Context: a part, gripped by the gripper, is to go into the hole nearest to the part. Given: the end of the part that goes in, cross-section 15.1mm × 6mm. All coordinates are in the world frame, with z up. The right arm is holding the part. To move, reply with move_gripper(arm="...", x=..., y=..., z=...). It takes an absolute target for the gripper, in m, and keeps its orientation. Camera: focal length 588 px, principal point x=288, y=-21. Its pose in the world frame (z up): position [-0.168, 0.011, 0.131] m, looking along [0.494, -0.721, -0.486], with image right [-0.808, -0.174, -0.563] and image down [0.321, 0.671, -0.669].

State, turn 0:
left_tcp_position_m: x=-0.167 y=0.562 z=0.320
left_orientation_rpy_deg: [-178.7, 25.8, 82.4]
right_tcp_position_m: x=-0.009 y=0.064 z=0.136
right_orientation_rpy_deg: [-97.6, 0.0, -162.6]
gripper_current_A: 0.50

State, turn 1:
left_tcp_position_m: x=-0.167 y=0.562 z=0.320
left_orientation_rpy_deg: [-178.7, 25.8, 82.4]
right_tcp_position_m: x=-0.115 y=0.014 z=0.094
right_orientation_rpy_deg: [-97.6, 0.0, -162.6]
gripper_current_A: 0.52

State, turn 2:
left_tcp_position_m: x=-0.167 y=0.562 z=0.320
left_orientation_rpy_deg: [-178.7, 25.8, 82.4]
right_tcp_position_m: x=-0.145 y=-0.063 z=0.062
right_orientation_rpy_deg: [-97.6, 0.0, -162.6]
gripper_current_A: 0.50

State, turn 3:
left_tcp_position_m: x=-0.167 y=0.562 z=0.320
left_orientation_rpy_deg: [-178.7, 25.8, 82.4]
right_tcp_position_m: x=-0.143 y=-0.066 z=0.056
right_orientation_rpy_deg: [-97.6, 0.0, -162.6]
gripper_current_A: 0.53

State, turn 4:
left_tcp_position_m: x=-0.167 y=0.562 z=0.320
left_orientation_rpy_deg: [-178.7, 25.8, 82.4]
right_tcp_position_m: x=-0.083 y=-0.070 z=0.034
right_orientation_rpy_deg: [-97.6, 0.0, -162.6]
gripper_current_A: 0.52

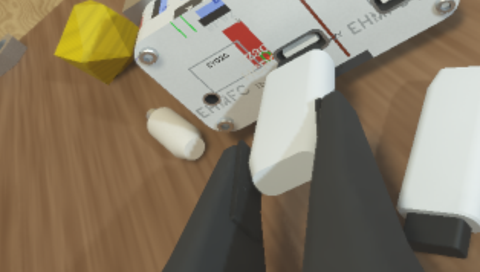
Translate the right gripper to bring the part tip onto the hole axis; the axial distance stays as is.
move_gripper(arm="right", x=-0.084, y=-0.070, z=0.035)
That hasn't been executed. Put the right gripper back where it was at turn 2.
move_gripper(arm="right", x=-0.145, y=-0.063, z=0.062)
